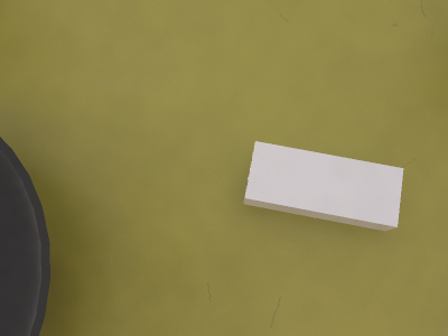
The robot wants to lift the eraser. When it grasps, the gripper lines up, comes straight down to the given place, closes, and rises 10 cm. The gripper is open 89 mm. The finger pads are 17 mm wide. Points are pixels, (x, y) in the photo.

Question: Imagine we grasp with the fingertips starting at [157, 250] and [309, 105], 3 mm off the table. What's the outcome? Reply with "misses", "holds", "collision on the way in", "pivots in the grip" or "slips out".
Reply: slips out
